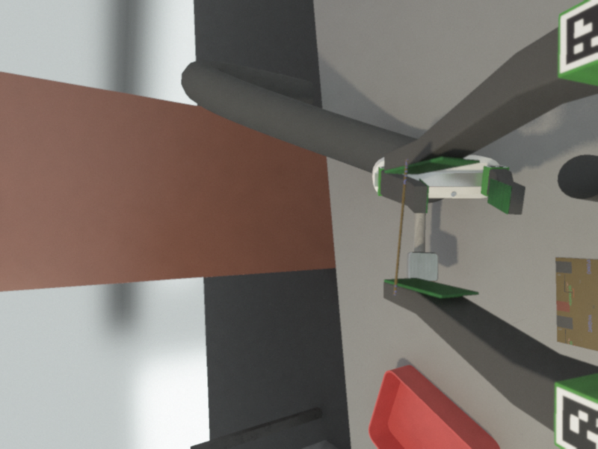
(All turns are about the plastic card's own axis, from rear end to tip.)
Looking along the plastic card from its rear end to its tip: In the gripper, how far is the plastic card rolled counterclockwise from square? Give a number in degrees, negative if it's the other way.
-5
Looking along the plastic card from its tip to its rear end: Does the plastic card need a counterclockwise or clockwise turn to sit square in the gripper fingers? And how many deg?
5° clockwise
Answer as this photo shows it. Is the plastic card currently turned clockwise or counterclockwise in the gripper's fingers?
Clockwise
